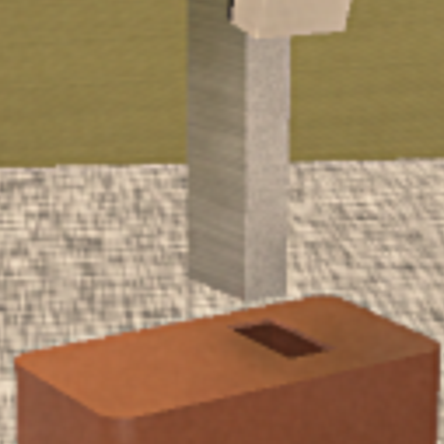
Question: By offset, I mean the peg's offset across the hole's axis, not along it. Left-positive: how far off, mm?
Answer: 6 mm
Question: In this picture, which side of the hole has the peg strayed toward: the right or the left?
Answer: It has strayed toward the left.
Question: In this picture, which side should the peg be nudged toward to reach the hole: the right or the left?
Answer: It should be nudged toward the right.
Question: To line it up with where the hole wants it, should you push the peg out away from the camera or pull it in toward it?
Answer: Push out
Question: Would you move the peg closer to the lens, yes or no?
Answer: No
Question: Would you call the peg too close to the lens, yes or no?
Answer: Yes
